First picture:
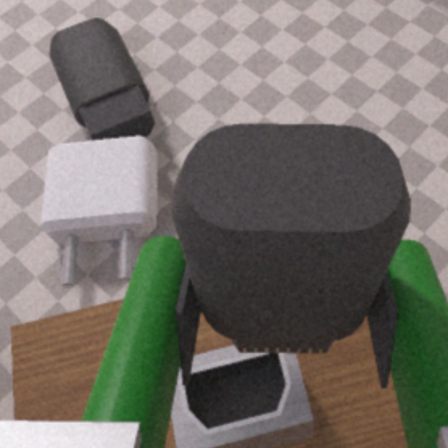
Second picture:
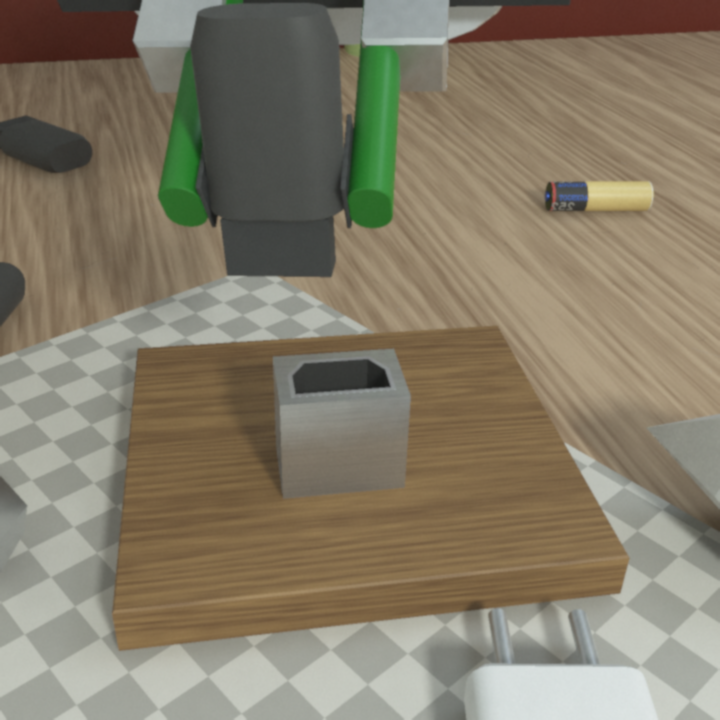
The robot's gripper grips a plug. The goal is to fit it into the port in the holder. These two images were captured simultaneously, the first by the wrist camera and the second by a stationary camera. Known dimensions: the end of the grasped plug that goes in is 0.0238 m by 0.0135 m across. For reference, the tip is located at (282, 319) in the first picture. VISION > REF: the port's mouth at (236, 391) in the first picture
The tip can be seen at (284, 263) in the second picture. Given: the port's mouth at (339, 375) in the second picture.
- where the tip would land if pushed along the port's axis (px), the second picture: (287, 387)
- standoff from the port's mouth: 34.6 mm
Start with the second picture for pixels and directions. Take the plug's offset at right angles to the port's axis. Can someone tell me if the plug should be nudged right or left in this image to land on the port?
It should be nudged right.
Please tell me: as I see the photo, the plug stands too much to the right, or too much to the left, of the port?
Too much to the left
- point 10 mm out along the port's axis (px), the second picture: (340, 342)
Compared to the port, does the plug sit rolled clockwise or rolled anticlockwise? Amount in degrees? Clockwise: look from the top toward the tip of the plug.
clockwise, 14 deg
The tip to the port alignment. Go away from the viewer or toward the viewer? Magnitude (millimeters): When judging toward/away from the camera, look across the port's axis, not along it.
away, 5.1 mm
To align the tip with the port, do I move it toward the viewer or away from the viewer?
away
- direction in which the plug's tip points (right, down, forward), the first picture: [-0.01, 0.47, 0.88]
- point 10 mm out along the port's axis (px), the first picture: (231, 382)
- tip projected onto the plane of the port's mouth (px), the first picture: (287, 362)
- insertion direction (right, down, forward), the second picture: [-0.03, 0.84, 0.54]
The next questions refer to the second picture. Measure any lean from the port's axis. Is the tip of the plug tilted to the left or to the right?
The tip is tilted to the right.
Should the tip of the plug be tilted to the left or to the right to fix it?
The tip should be tilted to the left.
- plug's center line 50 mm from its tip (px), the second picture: (264, 39)
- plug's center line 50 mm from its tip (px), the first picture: (291, 197)
